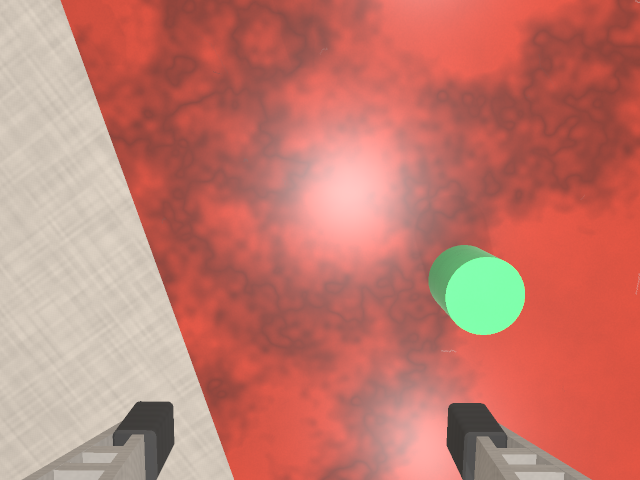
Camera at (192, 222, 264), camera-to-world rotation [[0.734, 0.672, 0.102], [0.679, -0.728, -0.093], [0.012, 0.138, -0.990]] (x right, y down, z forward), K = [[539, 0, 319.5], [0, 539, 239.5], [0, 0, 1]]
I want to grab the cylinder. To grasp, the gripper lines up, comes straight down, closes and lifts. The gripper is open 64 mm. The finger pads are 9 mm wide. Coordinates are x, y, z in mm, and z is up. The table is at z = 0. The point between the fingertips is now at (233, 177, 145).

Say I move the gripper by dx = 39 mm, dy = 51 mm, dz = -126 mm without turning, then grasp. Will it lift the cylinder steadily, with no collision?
Yes

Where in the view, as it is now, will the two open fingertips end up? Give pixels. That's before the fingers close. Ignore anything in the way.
(380, 271) and (518, 273)
